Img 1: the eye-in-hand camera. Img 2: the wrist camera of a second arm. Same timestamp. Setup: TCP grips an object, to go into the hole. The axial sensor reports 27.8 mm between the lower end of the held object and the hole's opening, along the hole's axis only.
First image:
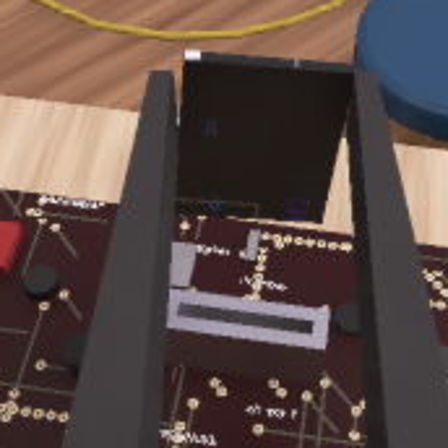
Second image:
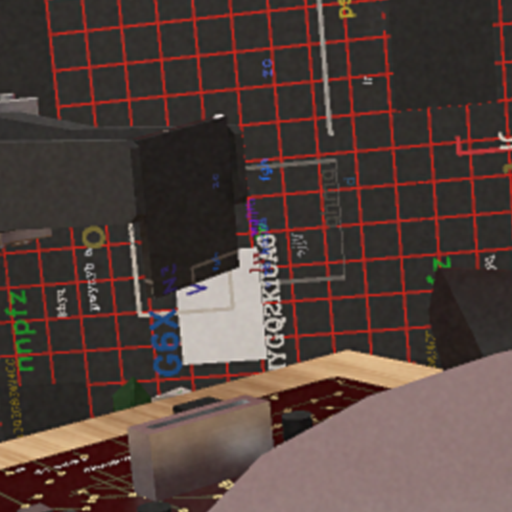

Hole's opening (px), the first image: (245, 318)
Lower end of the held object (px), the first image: (248, 214)
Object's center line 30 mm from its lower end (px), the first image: (268, 72)
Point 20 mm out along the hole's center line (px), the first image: (246, 255)
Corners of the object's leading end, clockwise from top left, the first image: (173, 205), (321, 215), (322, 224), (173, 214)
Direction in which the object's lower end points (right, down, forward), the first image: [-0.11, 0.72, 0.68]
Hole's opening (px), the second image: (199, 414)
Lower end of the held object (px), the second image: (194, 282)
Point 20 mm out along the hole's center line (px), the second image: (190, 319)
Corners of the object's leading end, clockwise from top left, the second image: (147, 298), (232, 266), (239, 267), (154, 300)
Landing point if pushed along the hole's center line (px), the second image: (207, 416)
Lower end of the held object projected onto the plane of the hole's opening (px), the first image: (246, 306)
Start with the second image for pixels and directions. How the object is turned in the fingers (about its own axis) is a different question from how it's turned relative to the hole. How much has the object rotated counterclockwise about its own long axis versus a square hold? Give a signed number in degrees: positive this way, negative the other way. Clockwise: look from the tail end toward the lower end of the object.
0
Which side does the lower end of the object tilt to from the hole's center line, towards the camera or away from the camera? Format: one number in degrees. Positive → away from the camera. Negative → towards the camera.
7
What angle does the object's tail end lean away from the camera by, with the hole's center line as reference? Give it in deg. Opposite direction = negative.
-7
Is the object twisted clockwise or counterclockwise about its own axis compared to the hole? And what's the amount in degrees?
Counterclockwise, 8°
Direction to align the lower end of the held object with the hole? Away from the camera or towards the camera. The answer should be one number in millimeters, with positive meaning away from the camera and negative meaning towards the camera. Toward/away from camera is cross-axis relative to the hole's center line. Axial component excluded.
2.0
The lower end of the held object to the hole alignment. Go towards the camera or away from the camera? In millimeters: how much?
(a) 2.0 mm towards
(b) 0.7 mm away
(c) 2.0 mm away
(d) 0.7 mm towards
c
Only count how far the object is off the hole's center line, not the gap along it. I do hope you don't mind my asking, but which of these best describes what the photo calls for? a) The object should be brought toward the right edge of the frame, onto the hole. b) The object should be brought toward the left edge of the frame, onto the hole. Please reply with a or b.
b
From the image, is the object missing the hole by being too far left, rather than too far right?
No
